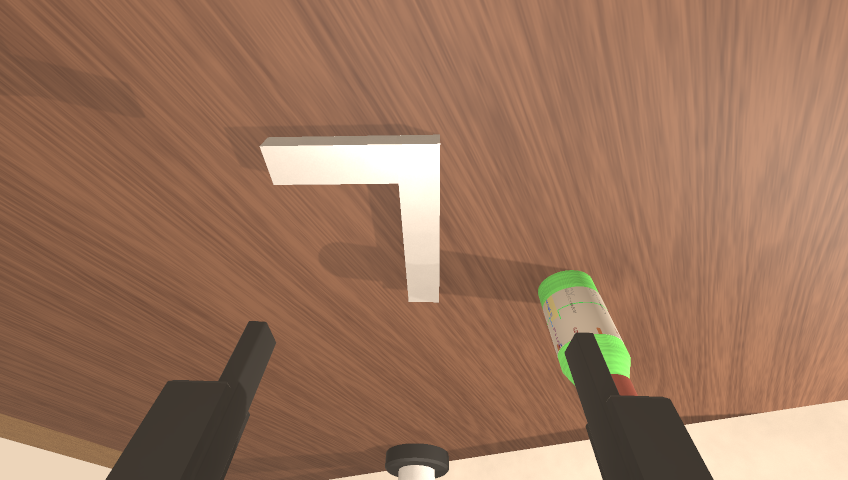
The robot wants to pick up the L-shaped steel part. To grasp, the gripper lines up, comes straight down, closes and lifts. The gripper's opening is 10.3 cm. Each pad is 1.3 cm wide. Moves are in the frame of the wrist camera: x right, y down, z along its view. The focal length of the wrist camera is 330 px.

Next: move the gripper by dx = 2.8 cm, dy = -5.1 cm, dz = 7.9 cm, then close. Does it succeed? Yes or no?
Yes

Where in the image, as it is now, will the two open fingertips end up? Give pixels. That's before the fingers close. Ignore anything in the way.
(382, 208) and (558, 214)

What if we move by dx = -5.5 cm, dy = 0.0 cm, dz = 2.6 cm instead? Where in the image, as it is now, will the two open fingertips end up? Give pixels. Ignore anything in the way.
(169, 316) and (411, 324)

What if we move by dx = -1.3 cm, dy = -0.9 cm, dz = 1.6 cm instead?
(258, 299) and (518, 308)

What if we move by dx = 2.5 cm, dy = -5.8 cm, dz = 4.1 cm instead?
(364, 185) and (582, 193)

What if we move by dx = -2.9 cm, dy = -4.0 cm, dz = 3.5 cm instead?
(242, 222) and (470, 230)
